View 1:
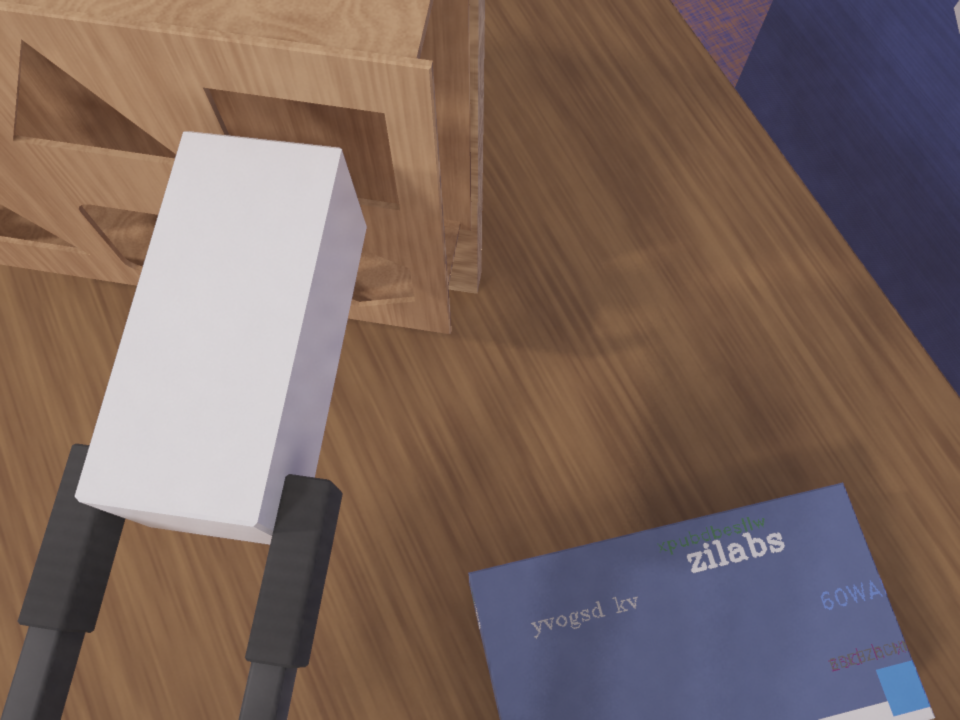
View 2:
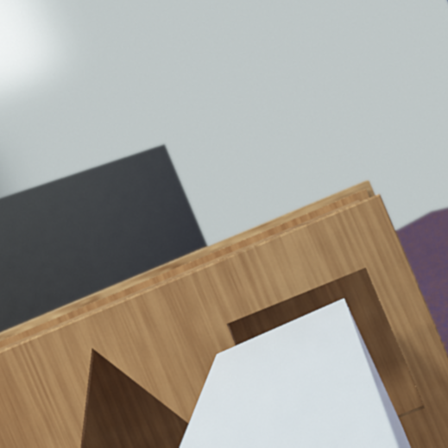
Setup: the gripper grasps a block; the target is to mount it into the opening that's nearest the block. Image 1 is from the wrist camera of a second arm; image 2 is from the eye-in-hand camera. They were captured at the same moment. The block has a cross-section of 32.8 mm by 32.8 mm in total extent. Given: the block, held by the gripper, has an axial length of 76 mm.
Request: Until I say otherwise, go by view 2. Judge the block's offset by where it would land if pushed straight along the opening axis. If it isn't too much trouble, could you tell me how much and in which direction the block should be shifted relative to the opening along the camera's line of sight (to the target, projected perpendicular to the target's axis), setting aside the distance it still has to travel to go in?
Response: 3 mm toward the camera

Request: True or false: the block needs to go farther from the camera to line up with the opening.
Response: False

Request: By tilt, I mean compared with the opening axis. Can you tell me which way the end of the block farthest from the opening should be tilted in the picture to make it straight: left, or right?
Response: Left

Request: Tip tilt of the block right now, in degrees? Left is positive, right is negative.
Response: +2°

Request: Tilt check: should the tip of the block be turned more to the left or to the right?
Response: right

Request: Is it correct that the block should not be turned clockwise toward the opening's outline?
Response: No

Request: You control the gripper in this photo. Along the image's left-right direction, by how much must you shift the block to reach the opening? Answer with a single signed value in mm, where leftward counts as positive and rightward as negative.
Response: -4 mm

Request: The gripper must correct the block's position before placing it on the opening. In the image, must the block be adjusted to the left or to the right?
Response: To the right
